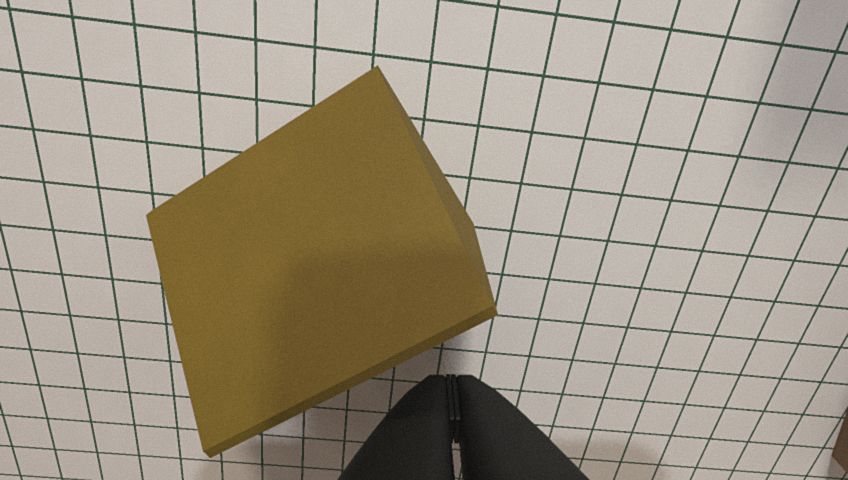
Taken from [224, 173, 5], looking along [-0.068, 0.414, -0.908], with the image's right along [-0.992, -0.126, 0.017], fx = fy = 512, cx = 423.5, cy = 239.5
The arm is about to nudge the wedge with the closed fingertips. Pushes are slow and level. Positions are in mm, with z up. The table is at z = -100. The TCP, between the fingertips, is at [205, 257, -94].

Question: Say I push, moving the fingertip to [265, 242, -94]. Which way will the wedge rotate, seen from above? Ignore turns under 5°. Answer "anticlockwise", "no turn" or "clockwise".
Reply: clockwise

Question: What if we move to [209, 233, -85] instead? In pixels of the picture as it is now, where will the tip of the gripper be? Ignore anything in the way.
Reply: [450, 323]
